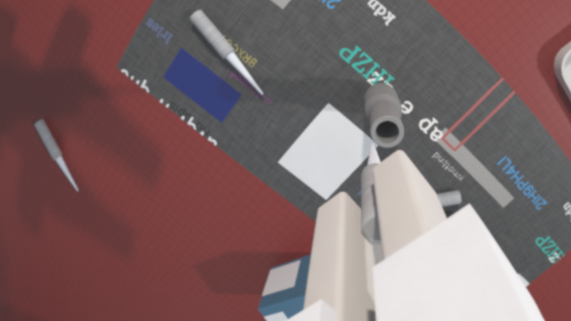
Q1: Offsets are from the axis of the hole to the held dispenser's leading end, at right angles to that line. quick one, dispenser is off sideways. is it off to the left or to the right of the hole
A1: to the left
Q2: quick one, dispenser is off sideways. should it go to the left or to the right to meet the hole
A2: to the right
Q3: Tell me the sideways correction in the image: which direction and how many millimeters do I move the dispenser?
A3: Right, 9.0 mm
